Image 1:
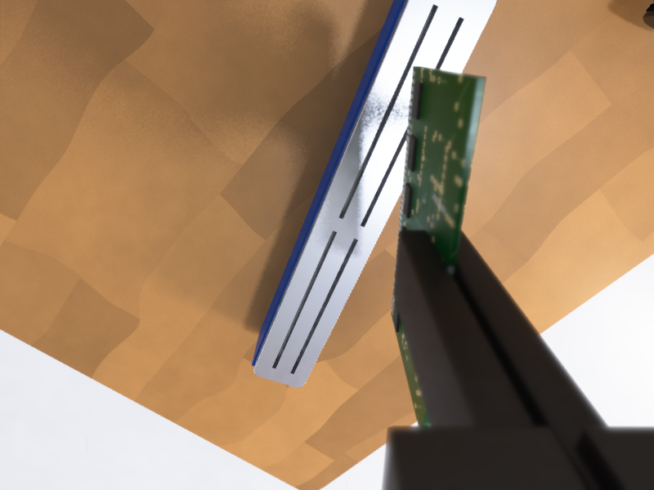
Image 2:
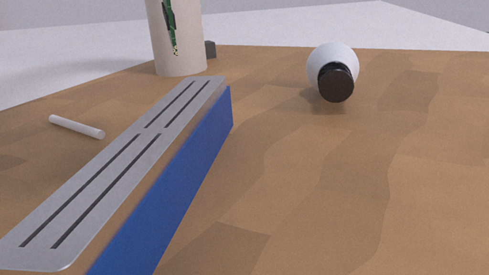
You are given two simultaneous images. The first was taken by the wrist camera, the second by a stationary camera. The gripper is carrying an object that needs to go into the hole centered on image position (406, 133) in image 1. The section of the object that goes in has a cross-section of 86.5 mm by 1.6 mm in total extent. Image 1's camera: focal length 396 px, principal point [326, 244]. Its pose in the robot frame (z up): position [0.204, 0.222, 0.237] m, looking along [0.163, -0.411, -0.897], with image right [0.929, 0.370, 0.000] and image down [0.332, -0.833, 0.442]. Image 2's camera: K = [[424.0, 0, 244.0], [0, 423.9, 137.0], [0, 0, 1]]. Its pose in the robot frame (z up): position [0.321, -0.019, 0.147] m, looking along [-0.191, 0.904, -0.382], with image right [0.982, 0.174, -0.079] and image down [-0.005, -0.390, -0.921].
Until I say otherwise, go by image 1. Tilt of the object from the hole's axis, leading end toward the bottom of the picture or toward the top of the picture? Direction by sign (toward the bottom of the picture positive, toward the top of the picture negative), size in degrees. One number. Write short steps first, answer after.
Leading end at [402, 207]
10 mm back along its center line: [408, 219]
If it were straight, that would be at [408, 219]
The difference has a component of 0.0 px toward the top of the picture
At about 2.99 px/mm, that's 0.0 / 2.99 = 0.0 mm
Its back end leans asin(0.0 / 10) = 0° that way
=> 0
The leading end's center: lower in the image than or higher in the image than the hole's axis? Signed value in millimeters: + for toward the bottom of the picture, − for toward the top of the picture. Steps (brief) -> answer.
Leading end at [402, 207], hole at [406, 133]
Gap along the axis ≈ 37.8 mm
Pushed straight in, it lands at [387, 175]
Its miss has a component of 41.8 px toward the bottom of the picture
Scale that way ≈ 2.44 px/mm
Offset = 41.8 / 2.44 = 17.1 mm
=> 17.1
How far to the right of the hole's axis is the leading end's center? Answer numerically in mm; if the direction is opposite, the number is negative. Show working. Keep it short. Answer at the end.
Leading end at [402, 207], hole at [406, 133]
Gap along the axis ≈ 37.8 mm
Pushed straight in, it lands at [387, 175]
Its miss has a component of 16.0 px to the left
Scale that way ≈ 2.44 px/mm
Offset = 16.0 / 2.44 = 6.6 mm
=> -6.6
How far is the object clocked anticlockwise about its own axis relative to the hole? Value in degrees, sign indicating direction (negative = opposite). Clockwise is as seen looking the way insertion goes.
22
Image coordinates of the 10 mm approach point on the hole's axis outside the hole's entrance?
[411, 138]
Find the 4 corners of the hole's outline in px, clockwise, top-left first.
[456, 21], [461, 24], [365, 223], [361, 222]
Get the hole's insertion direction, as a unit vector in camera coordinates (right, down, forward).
[0.00, -0.44, 0.90]
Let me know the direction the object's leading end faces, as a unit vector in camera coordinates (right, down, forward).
[0.00, -0.44, 0.90]
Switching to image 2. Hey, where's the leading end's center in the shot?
[171, 40]
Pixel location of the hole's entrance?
[190, 100]
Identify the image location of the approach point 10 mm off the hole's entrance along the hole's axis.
[188, 83]
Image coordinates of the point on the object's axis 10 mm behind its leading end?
[168, 19]
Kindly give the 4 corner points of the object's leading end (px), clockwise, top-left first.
[167, 29], [169, 29], [177, 54], [173, 55]
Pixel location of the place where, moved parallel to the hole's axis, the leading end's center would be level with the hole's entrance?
[181, 110]
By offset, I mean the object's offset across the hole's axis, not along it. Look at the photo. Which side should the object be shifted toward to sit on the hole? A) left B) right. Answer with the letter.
B
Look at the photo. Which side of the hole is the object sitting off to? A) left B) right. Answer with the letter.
A
